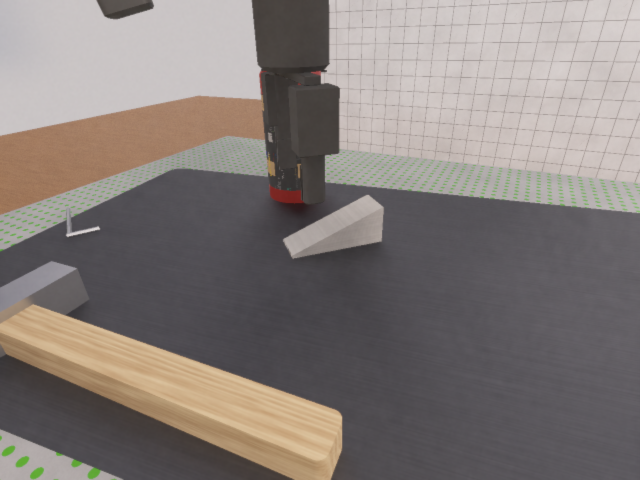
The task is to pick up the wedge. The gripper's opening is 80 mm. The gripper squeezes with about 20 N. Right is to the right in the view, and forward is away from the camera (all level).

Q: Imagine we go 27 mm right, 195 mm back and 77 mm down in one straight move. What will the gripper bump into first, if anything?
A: The table
